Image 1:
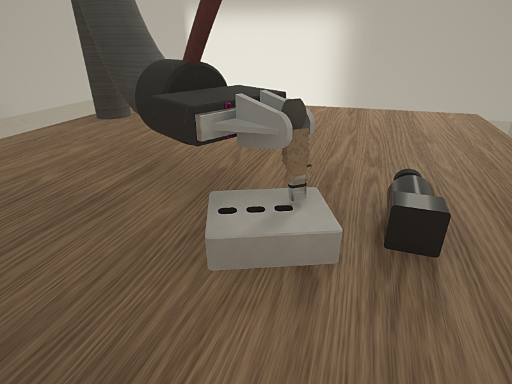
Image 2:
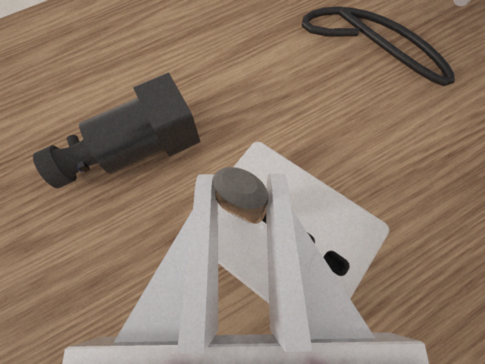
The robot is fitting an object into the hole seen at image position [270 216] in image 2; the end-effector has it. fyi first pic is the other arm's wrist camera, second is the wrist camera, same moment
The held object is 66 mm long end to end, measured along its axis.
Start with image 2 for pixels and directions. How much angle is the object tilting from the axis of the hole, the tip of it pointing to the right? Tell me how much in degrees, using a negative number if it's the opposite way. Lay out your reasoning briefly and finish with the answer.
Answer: Tip at [244, 212]
50 mm back along its center line: [241, 193]
If it were straight, that would be at [243, 172]
The difference has a component of 2.1 px to the left
At about 3.14 px/mm, that's 2.1 / 3.14 = 0.7 mm
Its top leans asin(0.7 / 50) = 1° that way, so its tip points to the right
Final answer: 1

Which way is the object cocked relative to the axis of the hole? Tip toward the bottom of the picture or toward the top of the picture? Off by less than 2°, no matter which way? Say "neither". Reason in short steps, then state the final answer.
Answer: Tip at [244, 212]
50 mm back along its center line: [241, 193]
If it were straight, that would be at [243, 172]
The difference has a component of 20.1 px toward the bottom of the picture
At about 2.94 px/mm, that's 20.1 / 2.94 = 6.8 mm
Its top leans asin(6.8 / 50) = 8° that way, so its tip points toward the top of the picture
Final answer: Up

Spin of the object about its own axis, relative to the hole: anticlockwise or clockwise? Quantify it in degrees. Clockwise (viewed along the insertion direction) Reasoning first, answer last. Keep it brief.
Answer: Across its tip, its midline runs from [233, 207] to [254, 217]
Matched to the hole, that would run from [234, 205] to [253, 219]
So it's rolled about 12° anticlockwise
Final answer: 12° anticlockwise

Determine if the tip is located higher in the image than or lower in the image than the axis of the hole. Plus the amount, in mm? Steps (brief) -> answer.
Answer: Tip at [244, 212], hole at [270, 216]
Gap along the axis ≈ 3.3 mm
Pushed straight in, it lands at [244, 214]
Its miss has a component of 2.0 px toward the top of the picture
Scale that way ≈ 1.96 px/mm
Offset = 2.0 / 1.96 = 1.0 mm
Final answer: 1.0 mm higher

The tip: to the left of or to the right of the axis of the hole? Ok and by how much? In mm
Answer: 12.9 mm left

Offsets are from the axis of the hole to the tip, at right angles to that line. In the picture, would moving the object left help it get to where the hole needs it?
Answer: No

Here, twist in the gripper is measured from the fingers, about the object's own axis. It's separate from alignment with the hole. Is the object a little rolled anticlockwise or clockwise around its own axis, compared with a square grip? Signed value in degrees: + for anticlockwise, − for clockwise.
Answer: -26
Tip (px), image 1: [297, 198]
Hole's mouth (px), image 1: [283, 208]
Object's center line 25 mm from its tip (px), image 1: [296, 163]
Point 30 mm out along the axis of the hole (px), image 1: [285, 166]
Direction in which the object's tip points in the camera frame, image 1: [0.09, 0.94, 0.32]
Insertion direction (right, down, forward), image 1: [0.01, 0.90, 0.43]
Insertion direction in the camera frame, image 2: [0.02, 0.34, 0.94]
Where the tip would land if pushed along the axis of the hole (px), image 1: [297, 202]
